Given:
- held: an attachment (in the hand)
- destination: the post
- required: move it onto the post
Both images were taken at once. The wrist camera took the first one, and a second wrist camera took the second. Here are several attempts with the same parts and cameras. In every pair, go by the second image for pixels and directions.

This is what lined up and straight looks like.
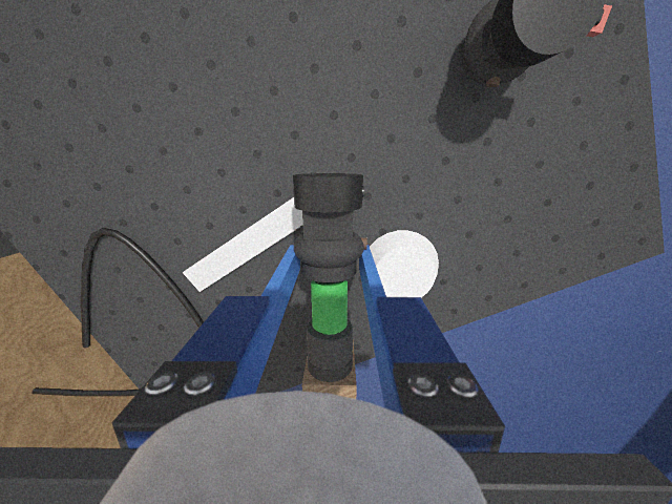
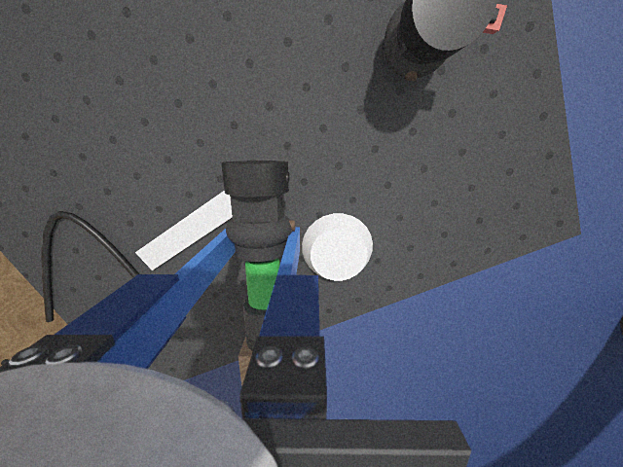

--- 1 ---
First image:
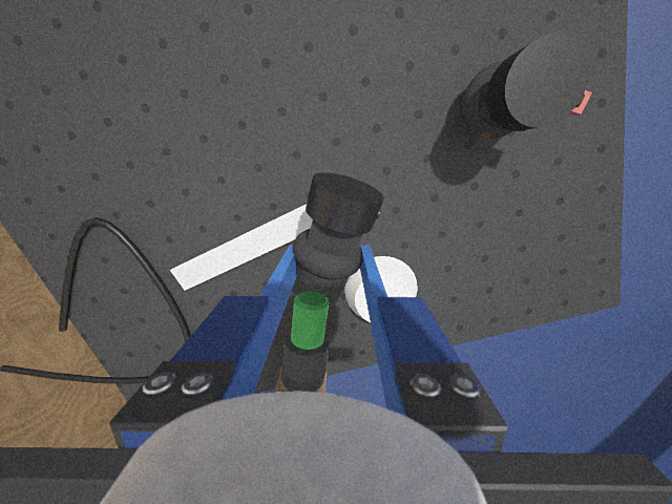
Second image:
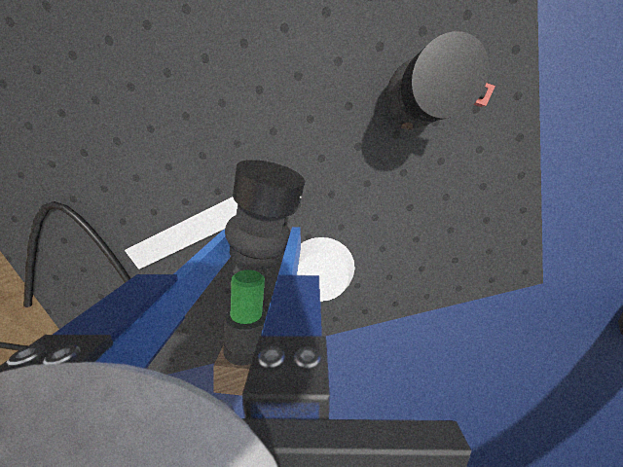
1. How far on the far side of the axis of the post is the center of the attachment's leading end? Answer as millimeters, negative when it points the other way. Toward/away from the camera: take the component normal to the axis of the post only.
-3
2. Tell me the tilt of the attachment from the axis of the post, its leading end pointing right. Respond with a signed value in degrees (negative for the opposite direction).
-6
